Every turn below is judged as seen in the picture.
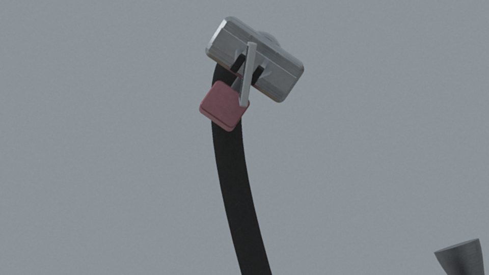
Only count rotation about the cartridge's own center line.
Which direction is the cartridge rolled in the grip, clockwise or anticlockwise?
anticlockwise

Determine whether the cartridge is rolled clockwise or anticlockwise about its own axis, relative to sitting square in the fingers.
anticlockwise
